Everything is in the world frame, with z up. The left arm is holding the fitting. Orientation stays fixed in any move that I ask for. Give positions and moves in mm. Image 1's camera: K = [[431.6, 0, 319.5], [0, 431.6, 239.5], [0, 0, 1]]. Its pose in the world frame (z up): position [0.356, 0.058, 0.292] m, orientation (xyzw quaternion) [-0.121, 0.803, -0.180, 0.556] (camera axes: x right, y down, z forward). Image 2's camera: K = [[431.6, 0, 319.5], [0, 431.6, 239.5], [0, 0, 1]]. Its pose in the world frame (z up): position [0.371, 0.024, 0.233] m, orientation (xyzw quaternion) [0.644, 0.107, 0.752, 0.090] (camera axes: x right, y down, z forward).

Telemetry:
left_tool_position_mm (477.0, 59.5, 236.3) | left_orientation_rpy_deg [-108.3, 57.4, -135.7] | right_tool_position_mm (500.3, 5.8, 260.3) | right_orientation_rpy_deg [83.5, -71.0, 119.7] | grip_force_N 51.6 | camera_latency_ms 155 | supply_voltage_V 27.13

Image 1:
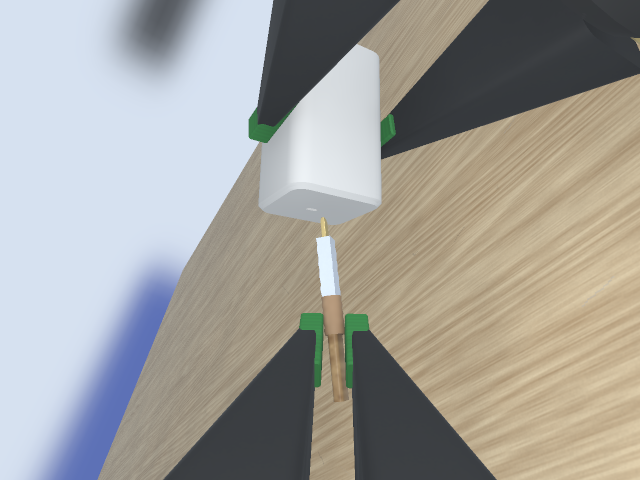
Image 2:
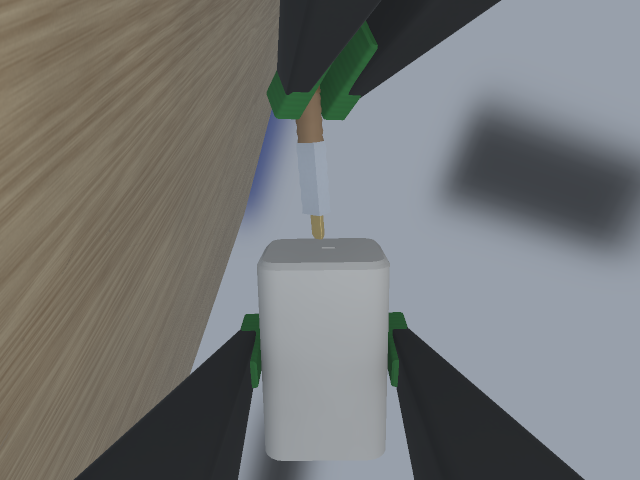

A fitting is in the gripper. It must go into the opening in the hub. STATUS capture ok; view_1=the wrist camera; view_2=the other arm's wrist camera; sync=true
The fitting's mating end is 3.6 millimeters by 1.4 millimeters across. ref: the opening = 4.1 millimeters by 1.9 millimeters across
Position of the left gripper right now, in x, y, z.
(477.0, 59.5, 236.3)
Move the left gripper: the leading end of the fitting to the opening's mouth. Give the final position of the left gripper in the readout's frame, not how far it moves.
(480.0, 58.0, 240.1)
